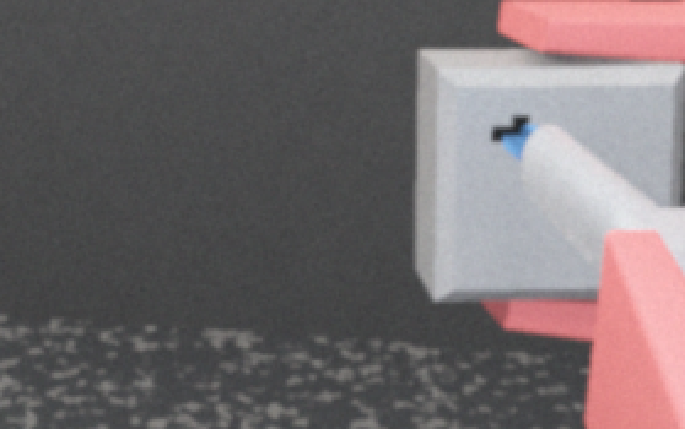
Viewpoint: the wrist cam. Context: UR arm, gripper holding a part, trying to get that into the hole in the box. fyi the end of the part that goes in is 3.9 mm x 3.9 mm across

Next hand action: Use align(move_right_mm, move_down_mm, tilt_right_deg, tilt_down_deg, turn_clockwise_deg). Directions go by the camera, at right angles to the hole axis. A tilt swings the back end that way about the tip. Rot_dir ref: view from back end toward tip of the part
align(0.0, 0.2, 0, 0, 0)
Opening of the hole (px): (510, 134)
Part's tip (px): (517, 139)
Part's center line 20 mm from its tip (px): (561, 179)
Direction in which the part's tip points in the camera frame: [-0.03, -0.14, 0.99]
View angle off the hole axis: 18 degrees
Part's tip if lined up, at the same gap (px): (517, 141)
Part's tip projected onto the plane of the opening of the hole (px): (510, 133)
